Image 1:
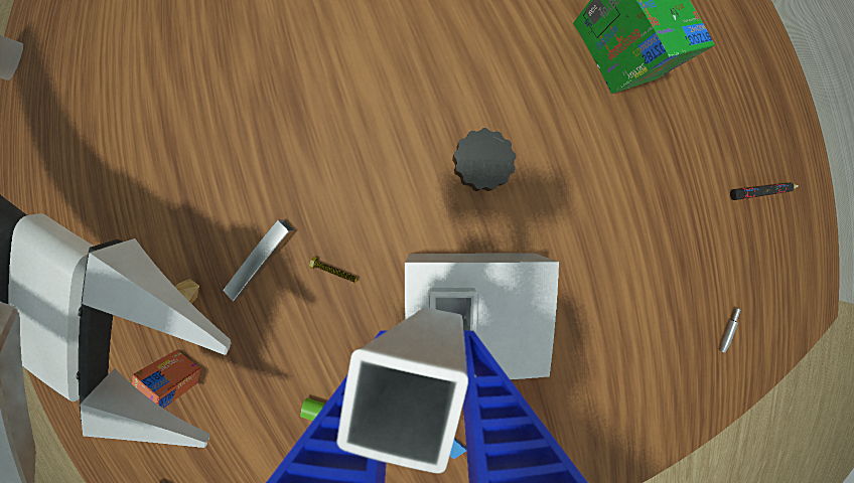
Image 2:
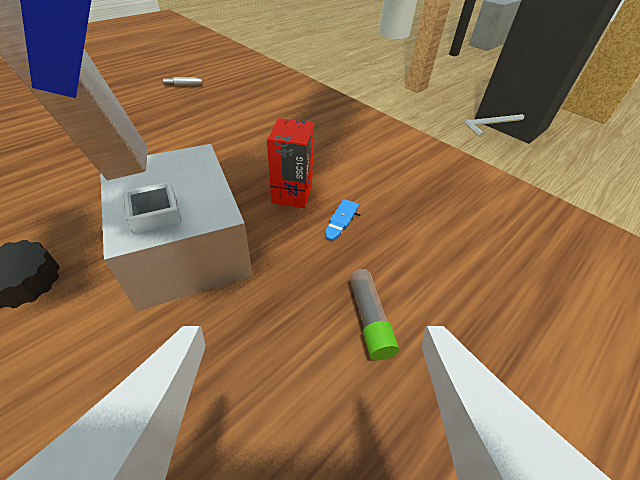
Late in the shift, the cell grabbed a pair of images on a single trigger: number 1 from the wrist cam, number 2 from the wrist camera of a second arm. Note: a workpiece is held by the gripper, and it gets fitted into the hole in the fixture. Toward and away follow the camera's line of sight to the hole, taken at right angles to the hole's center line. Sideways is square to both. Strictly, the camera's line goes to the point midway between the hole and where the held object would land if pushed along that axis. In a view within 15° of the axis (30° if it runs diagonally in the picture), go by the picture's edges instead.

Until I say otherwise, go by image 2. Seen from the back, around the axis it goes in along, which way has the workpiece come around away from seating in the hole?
Clockwise

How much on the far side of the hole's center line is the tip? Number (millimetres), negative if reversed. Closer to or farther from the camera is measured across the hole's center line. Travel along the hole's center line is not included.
-7

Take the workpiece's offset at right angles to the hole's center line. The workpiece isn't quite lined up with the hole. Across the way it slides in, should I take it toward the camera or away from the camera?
away

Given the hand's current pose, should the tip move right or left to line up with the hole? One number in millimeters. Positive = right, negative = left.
+2

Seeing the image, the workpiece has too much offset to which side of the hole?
The left

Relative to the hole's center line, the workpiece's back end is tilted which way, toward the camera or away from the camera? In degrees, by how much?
4° toward

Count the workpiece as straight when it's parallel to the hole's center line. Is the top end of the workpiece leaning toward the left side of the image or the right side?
Left side

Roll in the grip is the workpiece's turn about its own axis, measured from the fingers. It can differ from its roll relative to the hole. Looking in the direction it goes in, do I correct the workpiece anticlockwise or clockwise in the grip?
anticlockwise

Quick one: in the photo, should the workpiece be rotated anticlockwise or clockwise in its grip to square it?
It should be rotated anticlockwise in its grip.

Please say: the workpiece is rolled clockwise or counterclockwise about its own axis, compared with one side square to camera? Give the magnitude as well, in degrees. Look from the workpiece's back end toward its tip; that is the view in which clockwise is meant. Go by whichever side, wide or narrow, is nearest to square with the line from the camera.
26° clockwise
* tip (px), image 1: (438, 330)
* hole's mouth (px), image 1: (453, 315)
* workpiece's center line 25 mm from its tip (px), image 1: (433, 342)
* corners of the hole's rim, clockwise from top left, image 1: (435, 298), (471, 298), (470, 332), (435, 332)
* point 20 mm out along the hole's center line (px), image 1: (457, 330)
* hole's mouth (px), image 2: (149, 199)
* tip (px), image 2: (127, 162)
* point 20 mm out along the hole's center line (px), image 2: (134, 161)
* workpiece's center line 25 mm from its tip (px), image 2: (85, 105)
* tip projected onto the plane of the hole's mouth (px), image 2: (147, 210)
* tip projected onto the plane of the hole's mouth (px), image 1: (436, 312)
